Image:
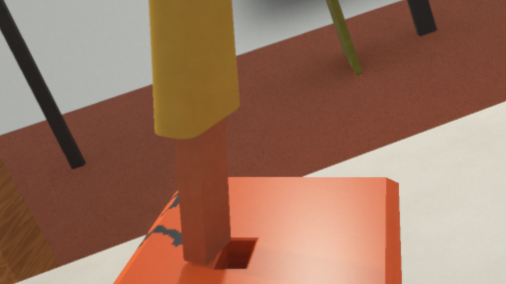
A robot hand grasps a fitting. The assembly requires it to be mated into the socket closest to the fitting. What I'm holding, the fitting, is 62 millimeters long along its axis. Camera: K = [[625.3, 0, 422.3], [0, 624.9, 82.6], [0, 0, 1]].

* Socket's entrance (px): x=235, y=252
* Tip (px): x=208, y=250
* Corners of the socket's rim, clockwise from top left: x=226, y=238, x=256, y=238, x=245, y=267, x=213, y=268
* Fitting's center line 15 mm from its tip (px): x=199, y=106
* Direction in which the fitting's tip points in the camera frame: [-0.06, 0.94, 0.34]
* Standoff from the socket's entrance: 0.3 mm
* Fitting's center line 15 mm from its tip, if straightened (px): x=194, y=103
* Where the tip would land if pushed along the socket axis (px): x=208, y=253

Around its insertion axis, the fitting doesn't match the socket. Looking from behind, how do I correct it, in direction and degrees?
Counter-clockwise by 17°

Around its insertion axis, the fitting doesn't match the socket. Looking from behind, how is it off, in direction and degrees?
Clockwise by 17°

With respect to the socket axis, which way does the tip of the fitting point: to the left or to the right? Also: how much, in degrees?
1° left

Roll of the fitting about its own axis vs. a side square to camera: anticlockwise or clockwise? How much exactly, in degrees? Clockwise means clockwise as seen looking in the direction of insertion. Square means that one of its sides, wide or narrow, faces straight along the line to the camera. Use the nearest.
34° clockwise
